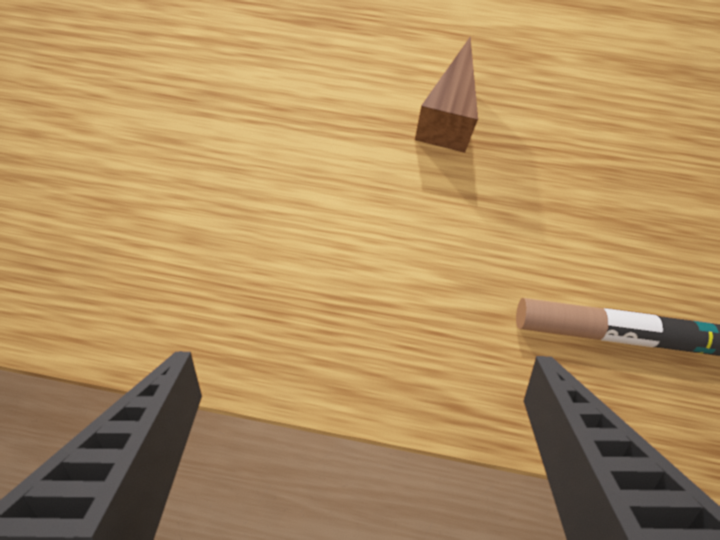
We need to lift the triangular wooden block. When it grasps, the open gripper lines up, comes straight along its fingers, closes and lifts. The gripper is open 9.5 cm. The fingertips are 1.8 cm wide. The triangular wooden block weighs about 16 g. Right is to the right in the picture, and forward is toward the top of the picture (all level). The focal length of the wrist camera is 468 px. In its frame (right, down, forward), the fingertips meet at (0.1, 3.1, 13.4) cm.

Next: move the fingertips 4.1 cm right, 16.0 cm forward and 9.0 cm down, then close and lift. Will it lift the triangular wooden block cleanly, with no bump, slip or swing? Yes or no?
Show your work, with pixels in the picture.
Open fingertips: (350, 99) and (516, 101)
Their height above the table: 1.6 cm
Way in: clear.
The fingers overlap it by 2.9 cm from their tips.
Width at the pads: 2.9 cm
Once gripped, the pads press on it head-on.
Weight: about 16 g
Center of mass: (451, 105)
The pads can hold that.
Answer: Yes

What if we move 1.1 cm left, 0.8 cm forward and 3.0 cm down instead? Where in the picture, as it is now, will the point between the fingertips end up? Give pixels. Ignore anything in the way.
(331, 359)

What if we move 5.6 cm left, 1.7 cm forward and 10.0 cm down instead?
(249, 357)

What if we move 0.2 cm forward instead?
(362, 371)

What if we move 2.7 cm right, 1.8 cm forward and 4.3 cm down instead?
(431, 337)
